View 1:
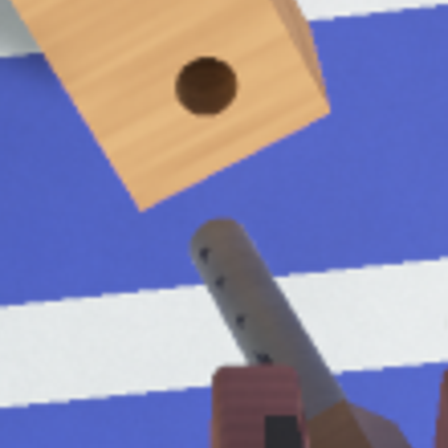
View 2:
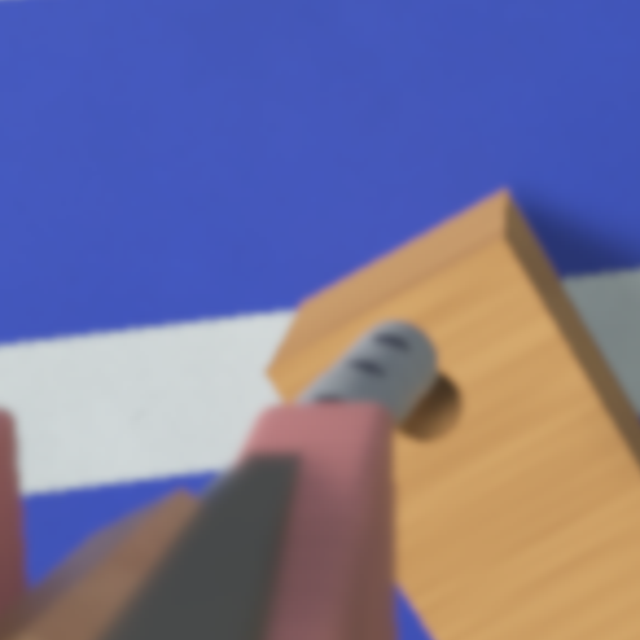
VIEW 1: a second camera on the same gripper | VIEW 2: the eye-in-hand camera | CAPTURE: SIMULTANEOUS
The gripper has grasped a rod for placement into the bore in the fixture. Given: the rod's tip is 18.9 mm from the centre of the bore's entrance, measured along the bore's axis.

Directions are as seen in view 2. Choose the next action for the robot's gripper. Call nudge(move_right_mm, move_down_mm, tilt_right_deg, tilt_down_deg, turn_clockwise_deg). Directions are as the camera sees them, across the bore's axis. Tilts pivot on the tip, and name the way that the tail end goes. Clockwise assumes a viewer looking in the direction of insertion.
nudge(0.5, 8.9, 11, -1, 0)

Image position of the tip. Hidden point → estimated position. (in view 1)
x=218, y=244

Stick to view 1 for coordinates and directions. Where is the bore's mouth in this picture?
x=206, y=86

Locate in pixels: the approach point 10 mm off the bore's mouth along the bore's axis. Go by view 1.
x=210, y=124

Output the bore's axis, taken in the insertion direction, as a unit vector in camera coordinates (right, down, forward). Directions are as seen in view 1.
[0.01, -0.56, 0.83]

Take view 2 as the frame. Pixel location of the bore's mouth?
x=424, y=404

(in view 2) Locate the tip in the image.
x=399, y=359

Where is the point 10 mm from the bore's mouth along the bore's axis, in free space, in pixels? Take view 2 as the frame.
x=417, y=439

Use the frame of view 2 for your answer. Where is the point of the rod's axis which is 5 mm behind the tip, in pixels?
x=380, y=378

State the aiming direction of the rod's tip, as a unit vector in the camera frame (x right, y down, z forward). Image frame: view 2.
[0.10, -0.24, 0.97]

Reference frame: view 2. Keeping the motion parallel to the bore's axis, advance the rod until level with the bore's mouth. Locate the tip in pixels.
x=414, y=301

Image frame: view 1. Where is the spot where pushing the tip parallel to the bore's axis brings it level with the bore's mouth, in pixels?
x=209, y=165
